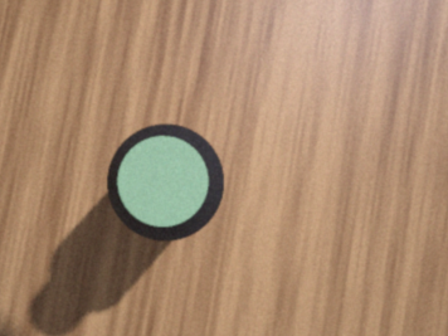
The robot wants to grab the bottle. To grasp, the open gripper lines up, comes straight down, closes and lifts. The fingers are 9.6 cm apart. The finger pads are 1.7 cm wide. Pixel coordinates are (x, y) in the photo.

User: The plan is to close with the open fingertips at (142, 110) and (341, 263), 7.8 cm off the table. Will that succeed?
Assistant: No.
